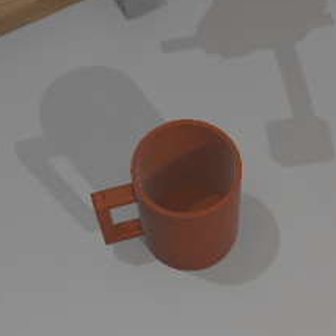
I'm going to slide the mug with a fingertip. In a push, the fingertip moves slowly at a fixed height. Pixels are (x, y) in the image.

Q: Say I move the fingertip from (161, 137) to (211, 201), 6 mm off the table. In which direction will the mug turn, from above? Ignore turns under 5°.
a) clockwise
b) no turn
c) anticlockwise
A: a
